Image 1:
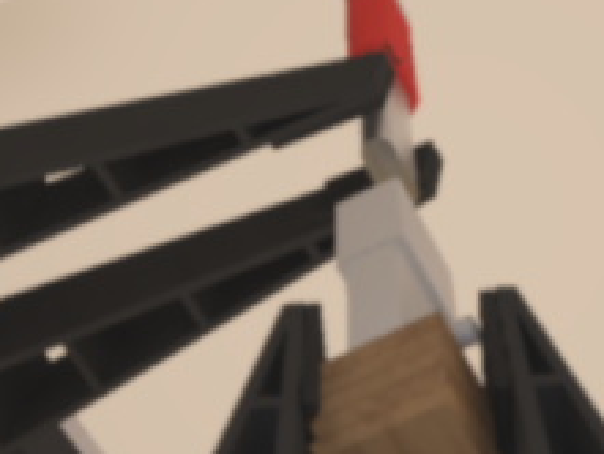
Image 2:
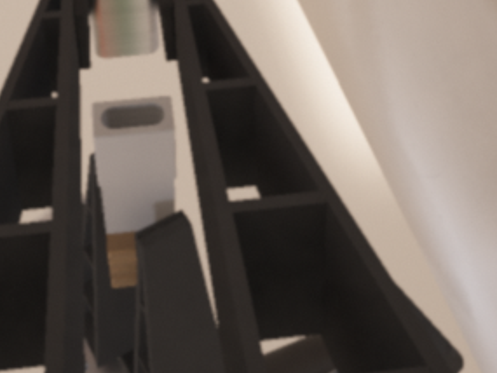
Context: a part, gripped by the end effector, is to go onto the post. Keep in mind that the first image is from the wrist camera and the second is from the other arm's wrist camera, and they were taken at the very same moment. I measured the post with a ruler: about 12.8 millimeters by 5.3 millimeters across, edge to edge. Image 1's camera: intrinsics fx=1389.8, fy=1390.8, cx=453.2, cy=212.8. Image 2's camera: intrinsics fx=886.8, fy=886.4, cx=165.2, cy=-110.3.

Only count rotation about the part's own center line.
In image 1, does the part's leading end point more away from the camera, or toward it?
Away

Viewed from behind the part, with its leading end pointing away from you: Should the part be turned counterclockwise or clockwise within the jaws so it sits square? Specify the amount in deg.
23 degrees clockwise

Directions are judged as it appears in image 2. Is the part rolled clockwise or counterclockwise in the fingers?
Clockwise
